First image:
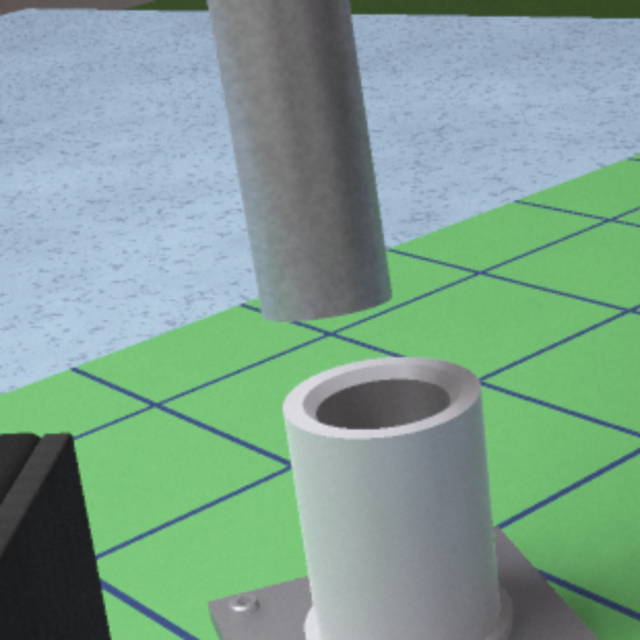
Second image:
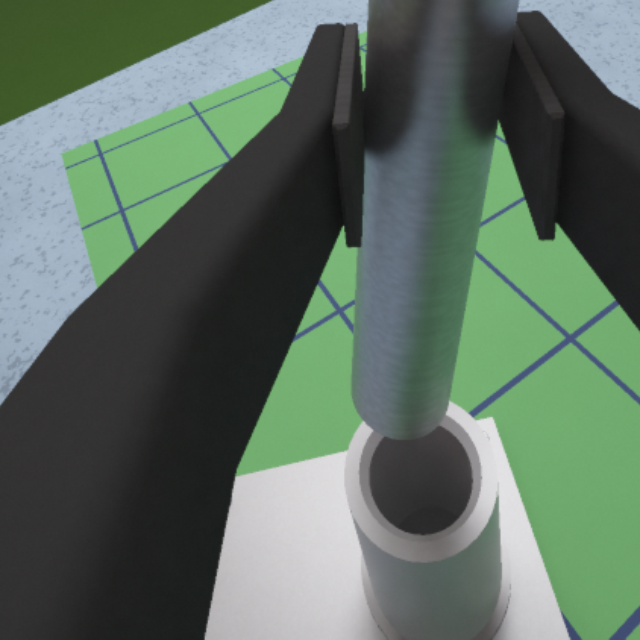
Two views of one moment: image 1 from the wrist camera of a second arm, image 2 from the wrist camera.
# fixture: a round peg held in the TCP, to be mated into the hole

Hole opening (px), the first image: (381, 395)
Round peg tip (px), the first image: (327, 306)
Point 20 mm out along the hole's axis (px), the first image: (366, 271)
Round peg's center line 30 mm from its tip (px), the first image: (294, 97)
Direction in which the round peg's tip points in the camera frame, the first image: [0.15, 0.94, 0.30]
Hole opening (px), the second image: (419, 468)
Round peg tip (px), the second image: (400, 389)
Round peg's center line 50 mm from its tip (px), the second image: (421, 194)
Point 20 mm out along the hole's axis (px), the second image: (410, 411)
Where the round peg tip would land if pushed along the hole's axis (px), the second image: (407, 435)
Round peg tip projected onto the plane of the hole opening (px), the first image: (341, 407)
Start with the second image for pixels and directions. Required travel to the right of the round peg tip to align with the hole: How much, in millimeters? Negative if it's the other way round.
1
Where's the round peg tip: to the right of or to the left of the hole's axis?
Left
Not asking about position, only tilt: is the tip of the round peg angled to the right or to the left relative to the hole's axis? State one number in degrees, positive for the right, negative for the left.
-10
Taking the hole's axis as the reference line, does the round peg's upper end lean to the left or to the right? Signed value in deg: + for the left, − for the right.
-10
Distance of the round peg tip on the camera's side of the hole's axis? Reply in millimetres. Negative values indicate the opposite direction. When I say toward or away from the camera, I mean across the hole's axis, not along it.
-7
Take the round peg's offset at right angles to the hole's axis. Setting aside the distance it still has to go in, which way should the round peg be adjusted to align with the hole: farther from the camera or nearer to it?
Nearer
